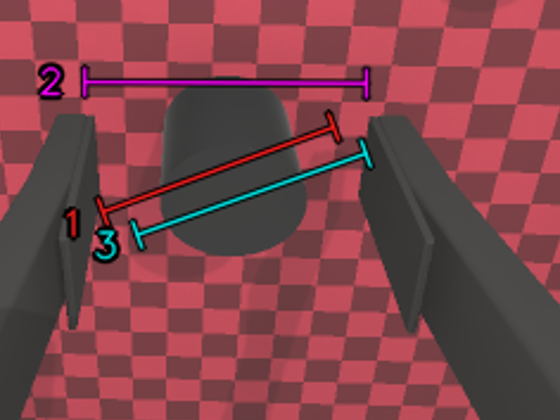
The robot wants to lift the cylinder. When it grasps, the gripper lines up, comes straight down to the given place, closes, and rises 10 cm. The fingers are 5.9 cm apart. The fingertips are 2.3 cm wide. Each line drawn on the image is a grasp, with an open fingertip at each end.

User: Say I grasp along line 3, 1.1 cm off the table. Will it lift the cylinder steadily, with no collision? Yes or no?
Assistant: Yes
